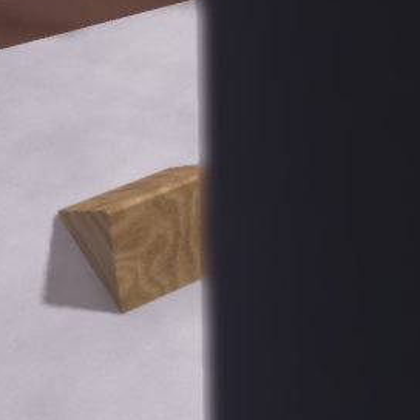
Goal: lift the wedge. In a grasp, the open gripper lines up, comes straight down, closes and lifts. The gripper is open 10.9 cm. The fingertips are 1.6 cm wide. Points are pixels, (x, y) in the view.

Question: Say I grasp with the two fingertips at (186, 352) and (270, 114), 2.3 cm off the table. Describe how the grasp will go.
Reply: It slips out as the fingers close.
